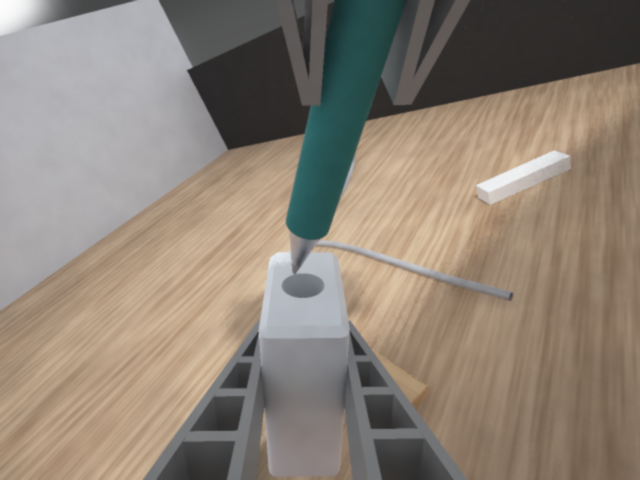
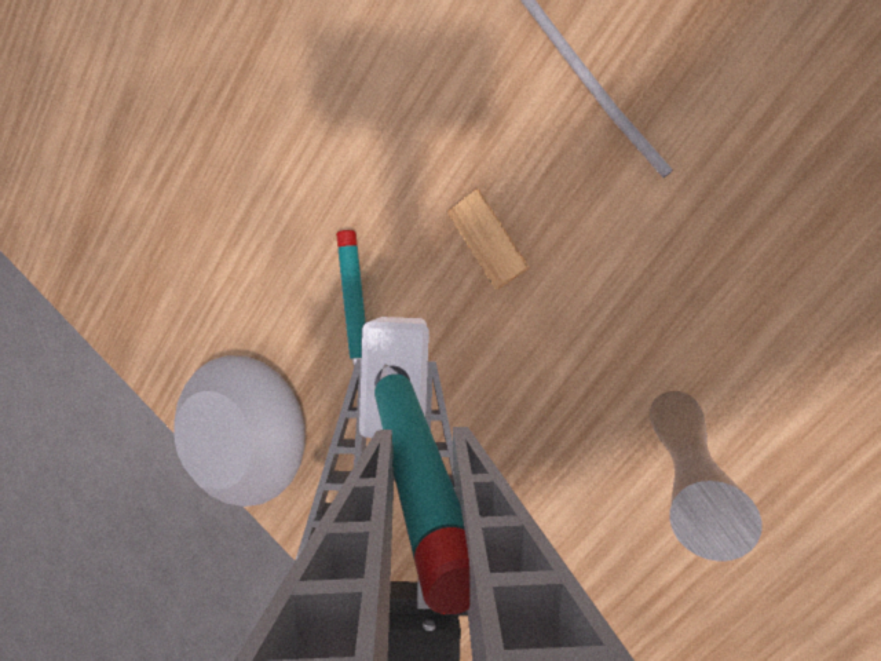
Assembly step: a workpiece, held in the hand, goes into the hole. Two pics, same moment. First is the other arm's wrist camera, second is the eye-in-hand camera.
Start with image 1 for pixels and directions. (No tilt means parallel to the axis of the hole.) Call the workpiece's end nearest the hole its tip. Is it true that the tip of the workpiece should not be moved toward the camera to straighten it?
No
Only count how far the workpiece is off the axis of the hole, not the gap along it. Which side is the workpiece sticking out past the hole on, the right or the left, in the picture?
left
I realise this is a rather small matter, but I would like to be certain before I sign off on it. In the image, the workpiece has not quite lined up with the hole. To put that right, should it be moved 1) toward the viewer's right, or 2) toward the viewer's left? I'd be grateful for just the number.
1
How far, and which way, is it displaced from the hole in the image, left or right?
2.8 mm left
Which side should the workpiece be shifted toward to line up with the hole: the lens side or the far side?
the lens side
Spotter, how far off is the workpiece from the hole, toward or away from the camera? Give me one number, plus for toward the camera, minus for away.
-6.7 mm
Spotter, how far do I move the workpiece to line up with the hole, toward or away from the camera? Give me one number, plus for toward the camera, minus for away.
+6.7 mm
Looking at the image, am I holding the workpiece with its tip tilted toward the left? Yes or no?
Yes
